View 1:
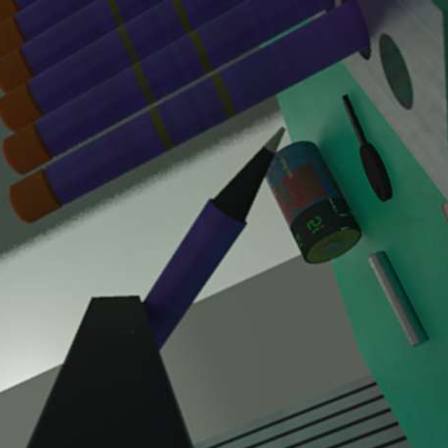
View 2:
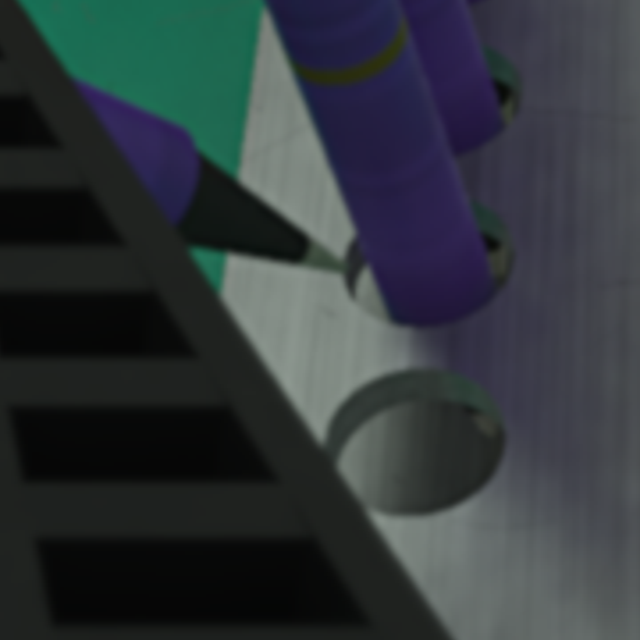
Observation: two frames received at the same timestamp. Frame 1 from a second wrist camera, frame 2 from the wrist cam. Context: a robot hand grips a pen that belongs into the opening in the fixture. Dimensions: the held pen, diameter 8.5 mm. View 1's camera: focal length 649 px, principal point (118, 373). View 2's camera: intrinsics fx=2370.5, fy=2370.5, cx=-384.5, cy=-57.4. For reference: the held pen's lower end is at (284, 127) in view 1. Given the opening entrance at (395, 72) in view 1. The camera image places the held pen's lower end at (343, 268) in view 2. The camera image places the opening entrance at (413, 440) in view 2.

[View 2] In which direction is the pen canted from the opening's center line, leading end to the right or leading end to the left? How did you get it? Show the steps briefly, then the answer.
Leading end at (343, 268)
10 mm back along its center line: (230, 218)
If it were straight, that would be at (304, 172)
The difference has a component of 85.6 px to the left
At about 15.74 px/mm, that's 85.6 / 15.74 = 5.4 mm
Its rear end leans asin(5.4 / 10) = 33° that way, so its leading end points to the right
Answer: right
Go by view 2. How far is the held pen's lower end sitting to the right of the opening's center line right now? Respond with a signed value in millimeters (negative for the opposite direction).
0.0
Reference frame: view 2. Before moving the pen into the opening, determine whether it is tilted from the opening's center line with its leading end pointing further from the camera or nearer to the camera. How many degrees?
further, 1°
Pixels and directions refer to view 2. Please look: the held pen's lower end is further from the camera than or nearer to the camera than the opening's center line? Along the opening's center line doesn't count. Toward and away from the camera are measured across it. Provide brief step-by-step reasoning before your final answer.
View 2: leading end at (343, 268), opening at (413, 440)
View 1: leading end at (284, 127), opening at (395, 72)
Let g be the gap along the axis, d the offset away from view 2's camera, and s the offset to the right in view 2
s ≈ 0.0 mm
In view 2 it looks 11.9 mm out along the axis: 0.6 g + 0.8 d = 11.9
In view 1 it looks 18.4 mm out along the axis: 0.96 g + 0.25 d - 0.08 s = 18.4
Solving: g = 19.0 mm, d = 0.6 mm
Answer: further
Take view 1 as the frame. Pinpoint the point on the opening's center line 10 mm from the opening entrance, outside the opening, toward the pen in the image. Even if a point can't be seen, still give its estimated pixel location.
(336, 102)
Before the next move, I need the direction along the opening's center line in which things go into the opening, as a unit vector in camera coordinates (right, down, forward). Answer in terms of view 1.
[0.89, -0.39, -0.25]
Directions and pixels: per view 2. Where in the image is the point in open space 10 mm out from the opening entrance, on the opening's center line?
(379, 356)
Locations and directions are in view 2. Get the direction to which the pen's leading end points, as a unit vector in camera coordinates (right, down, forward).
[0.85, 0.37, 0.37]
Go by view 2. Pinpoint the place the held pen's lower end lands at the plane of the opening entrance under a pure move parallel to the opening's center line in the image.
(409, 432)
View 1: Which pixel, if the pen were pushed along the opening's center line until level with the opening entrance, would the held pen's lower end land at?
(394, 71)
